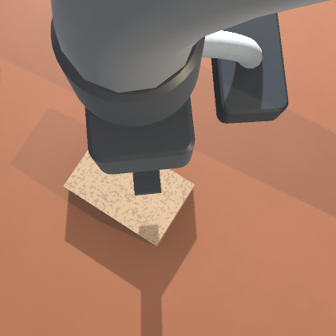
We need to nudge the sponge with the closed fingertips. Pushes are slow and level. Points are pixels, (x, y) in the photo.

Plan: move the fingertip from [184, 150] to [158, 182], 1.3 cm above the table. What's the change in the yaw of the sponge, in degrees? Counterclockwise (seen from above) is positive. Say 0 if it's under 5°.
-15
